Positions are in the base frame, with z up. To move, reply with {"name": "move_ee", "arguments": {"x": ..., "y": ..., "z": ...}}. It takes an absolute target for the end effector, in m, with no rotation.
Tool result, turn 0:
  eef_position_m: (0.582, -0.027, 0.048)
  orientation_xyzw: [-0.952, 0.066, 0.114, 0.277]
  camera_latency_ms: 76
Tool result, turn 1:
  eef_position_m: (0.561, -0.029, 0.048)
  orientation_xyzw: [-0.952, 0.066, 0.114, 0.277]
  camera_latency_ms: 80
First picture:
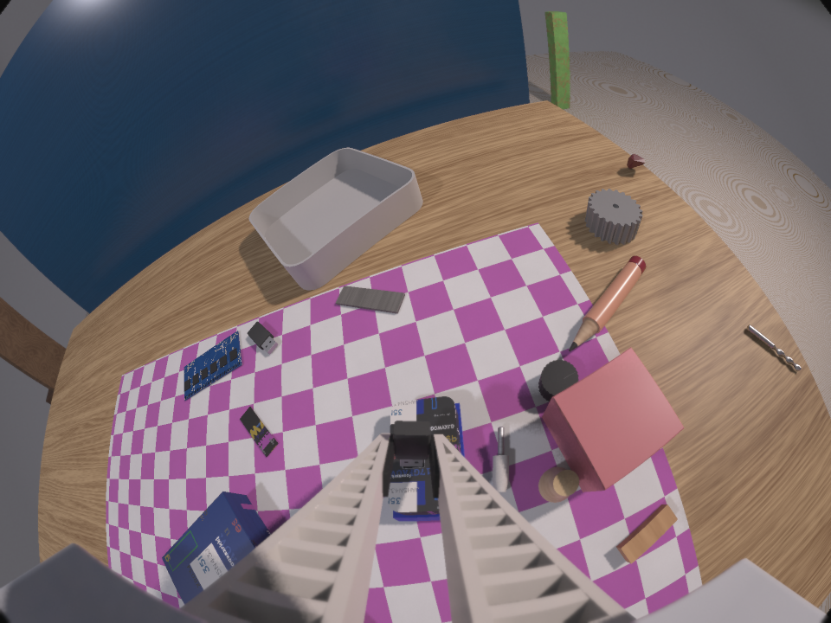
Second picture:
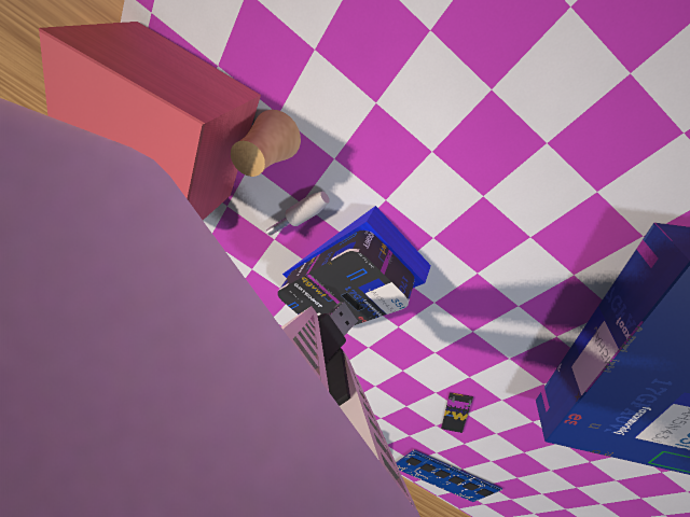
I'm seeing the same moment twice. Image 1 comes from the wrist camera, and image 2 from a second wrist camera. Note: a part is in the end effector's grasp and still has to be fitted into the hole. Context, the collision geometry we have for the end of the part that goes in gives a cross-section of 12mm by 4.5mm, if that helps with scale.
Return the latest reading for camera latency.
80 ms

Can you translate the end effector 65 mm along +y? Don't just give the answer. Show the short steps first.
Now at (0.561, -0.029, 0.048)
Move by (0.000, 0.065, 0.000)
x: 0.561 + 0.000 = 0.561
y: -0.029 + 0.065 = 0.036
z: 0.048 + 0.000 = 0.048
=> {"name": "move_ee", "arguments": {"x": 0.561, "y": 0.036, "z": 0.048}}

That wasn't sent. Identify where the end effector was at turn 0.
(0.582, -0.027, 0.048)

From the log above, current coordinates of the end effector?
(0.561, -0.029, 0.048)
